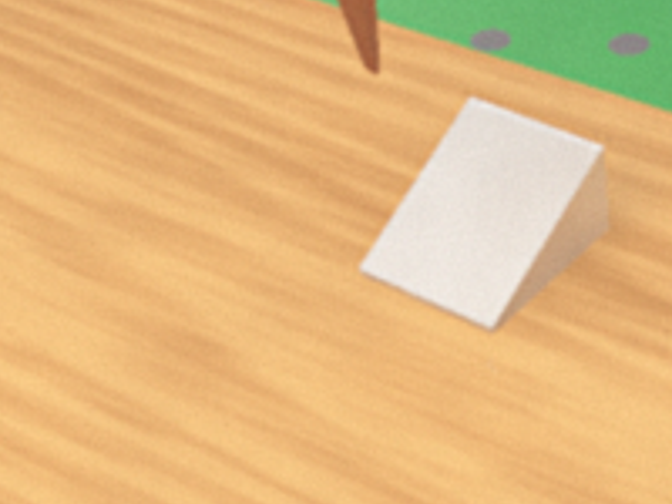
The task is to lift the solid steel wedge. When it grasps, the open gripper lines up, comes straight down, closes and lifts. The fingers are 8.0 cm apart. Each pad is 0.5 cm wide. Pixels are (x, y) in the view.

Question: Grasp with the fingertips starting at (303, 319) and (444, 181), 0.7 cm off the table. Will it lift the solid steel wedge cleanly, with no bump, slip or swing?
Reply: No
